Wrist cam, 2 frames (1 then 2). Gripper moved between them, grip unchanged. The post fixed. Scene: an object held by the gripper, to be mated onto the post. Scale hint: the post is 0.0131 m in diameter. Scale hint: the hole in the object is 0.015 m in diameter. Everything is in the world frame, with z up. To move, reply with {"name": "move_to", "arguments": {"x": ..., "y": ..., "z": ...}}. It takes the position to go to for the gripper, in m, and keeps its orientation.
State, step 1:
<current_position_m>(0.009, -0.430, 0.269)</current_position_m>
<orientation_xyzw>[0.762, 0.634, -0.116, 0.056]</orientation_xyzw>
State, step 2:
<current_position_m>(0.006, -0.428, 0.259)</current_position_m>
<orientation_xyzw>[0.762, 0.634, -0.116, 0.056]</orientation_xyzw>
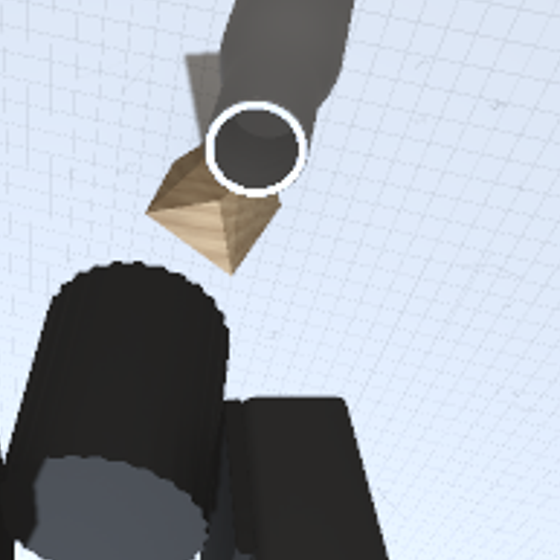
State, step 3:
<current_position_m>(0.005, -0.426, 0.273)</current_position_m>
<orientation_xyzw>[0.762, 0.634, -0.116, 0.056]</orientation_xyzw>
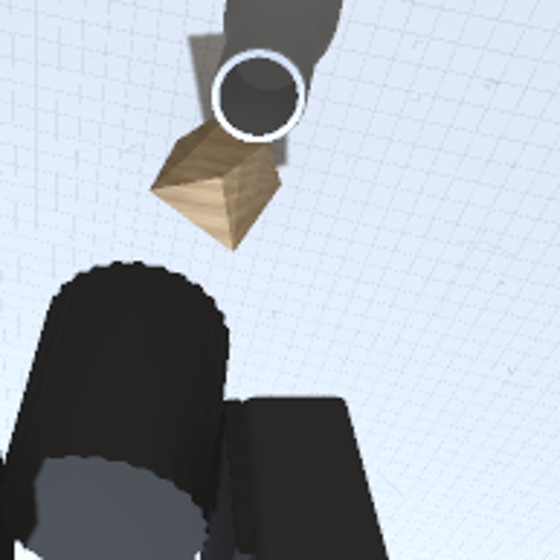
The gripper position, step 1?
(0.009, -0.430, 0.269)
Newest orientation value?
[0.762, 0.634, -0.116, 0.056]
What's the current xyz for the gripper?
(0.005, -0.426, 0.273)
